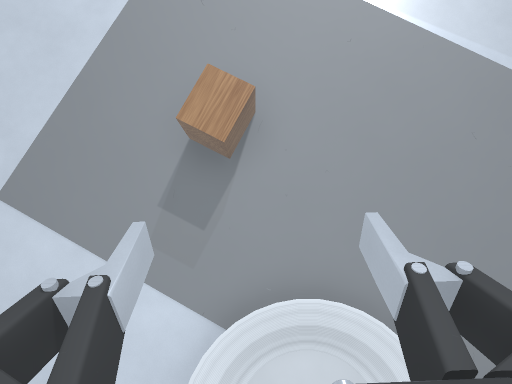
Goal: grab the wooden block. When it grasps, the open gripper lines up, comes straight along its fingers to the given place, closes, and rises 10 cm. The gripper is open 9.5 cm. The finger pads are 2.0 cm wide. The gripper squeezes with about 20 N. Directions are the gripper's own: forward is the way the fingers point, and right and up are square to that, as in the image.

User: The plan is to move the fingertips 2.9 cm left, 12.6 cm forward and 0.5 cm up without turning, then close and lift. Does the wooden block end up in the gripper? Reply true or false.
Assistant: false
